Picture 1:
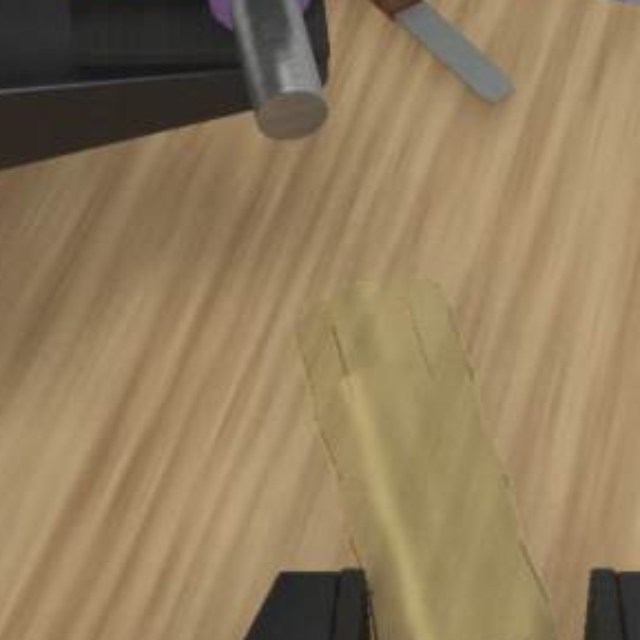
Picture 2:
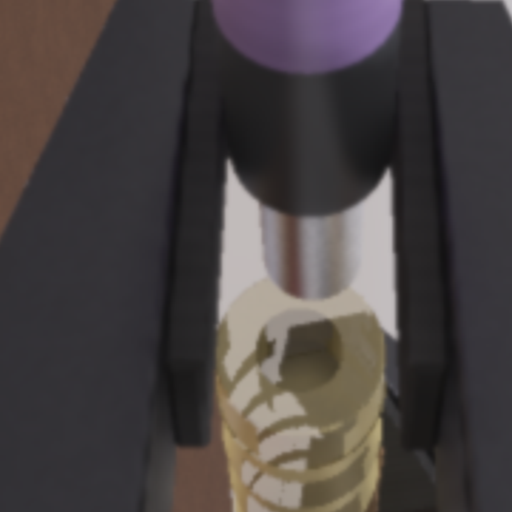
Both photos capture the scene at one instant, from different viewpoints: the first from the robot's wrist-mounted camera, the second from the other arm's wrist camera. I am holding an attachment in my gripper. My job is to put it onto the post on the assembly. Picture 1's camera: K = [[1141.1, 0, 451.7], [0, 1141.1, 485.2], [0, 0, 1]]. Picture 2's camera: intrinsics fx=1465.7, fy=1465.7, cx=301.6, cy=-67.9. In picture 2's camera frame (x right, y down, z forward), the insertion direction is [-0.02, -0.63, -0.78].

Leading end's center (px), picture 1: (371,320)
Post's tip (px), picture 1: (292,116)
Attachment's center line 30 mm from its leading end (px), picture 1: (448,574)
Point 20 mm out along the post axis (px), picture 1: (330,261)
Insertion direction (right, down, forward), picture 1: [-0.26, -0.90, 0.34]
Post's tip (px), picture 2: (312,254)
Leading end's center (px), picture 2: (299,349)
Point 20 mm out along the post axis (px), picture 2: (314,350)
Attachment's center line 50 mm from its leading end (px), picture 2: (304,500)
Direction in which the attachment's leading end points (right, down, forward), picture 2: [-0.01, -0.61, -0.79]
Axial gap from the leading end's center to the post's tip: 27.1 mm
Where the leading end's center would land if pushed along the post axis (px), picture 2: (294,222)
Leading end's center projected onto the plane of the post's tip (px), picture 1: (318,122)
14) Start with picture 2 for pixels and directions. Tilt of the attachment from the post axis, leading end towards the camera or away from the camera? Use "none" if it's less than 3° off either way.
none
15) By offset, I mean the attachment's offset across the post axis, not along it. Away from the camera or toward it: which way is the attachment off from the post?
away
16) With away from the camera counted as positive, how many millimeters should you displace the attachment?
-3.1 mm
